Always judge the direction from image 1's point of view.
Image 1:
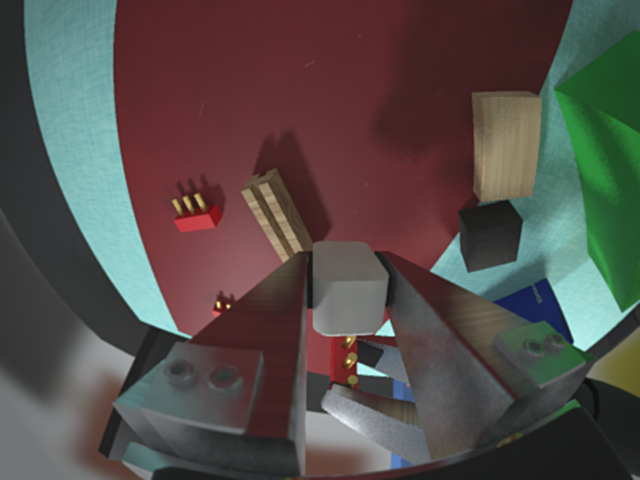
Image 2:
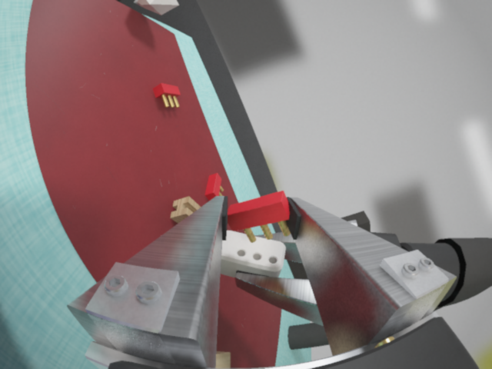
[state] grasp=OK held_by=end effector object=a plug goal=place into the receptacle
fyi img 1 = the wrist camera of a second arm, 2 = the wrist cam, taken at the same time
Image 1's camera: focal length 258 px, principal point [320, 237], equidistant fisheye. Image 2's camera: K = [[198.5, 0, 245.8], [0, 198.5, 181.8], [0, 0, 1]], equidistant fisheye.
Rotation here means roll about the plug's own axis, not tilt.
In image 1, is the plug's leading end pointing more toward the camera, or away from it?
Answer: Toward
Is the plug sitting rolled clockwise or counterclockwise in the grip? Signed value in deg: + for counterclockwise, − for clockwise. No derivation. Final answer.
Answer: +19.0
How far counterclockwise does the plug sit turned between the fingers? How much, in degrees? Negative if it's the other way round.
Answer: +19.0
